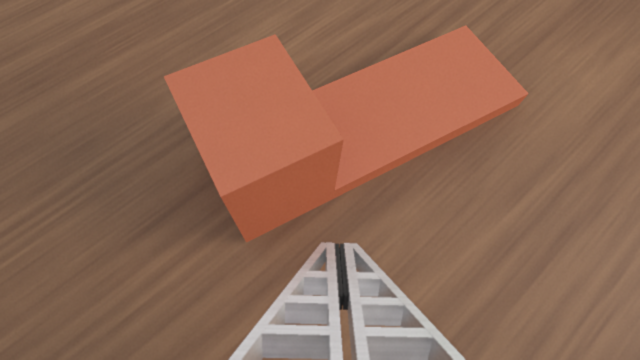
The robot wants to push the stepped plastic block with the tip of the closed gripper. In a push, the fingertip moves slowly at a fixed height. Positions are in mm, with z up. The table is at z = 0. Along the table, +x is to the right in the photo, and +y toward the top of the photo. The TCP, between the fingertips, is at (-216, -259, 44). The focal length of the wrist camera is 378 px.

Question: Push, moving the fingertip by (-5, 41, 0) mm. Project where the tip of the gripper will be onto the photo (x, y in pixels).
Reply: (322, 144)

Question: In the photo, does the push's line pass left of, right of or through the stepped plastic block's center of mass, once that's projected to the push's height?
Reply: Through it

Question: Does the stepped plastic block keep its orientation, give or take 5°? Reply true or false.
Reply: true
